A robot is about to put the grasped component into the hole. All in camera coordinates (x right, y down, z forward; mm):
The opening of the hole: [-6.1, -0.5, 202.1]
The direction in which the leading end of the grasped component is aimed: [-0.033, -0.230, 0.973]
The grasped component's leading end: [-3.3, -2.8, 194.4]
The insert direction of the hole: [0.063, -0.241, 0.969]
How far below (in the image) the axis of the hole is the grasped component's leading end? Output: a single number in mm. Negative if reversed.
-4.0
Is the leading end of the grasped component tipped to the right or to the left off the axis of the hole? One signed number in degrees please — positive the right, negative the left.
-5
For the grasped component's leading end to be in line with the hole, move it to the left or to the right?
left
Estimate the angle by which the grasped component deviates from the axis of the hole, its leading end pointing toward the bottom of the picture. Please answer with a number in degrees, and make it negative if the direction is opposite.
1
